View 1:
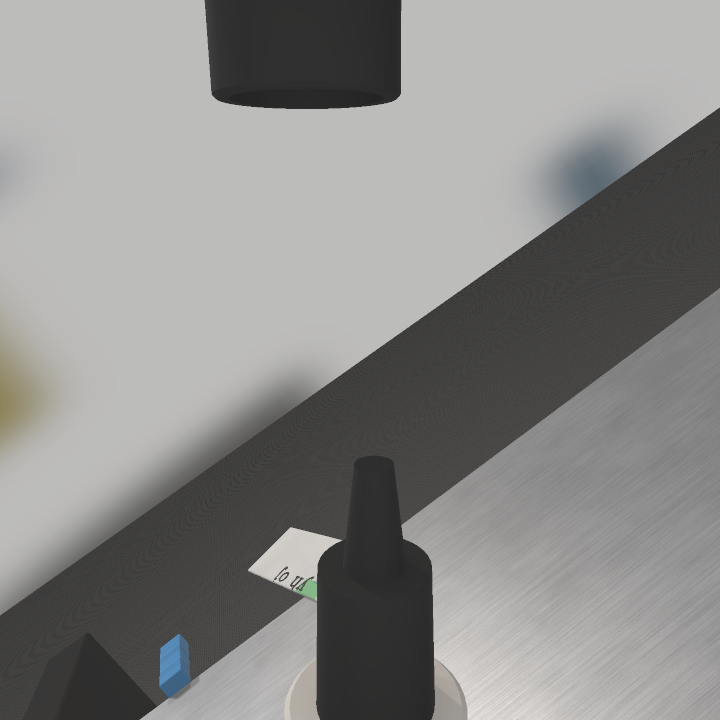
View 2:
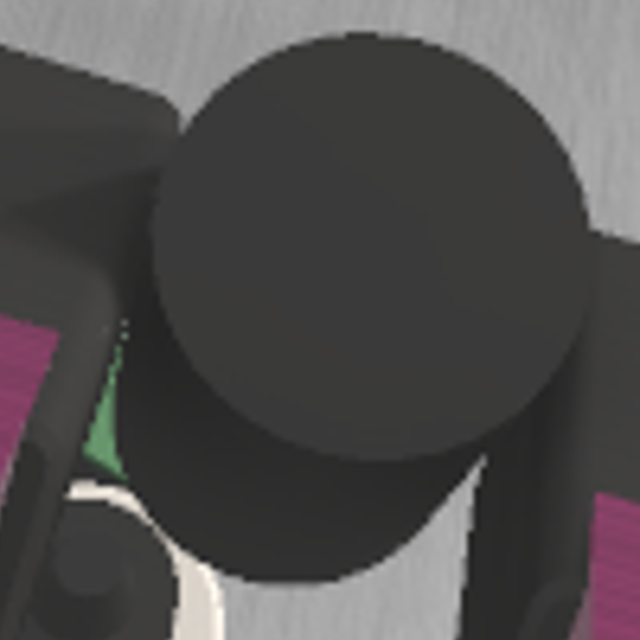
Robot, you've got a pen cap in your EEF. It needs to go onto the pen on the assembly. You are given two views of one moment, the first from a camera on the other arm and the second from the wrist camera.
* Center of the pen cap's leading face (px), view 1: (307, 99)
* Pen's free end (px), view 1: (373, 463)
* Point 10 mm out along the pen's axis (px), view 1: (373, 359)
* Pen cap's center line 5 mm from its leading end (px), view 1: (305, 35)
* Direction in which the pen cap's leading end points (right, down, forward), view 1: [0.01, 0.96, 0.29]
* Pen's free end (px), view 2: (89, 563)
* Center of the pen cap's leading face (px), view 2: (290, 412)
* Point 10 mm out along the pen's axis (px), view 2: (97, 532)
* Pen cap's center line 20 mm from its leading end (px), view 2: (341, 311)
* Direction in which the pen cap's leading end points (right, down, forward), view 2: [-0.25, 0.25, 0.94]
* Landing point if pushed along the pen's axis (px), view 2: (231, 529)
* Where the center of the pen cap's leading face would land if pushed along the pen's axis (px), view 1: (318, 440)

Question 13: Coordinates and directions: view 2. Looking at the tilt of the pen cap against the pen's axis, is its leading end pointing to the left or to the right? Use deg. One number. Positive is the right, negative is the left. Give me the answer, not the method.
0

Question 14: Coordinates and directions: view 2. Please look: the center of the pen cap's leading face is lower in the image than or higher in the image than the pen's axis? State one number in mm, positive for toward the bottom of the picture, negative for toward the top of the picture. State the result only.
-2.2

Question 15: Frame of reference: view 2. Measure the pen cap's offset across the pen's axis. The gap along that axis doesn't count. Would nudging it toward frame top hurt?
Yes
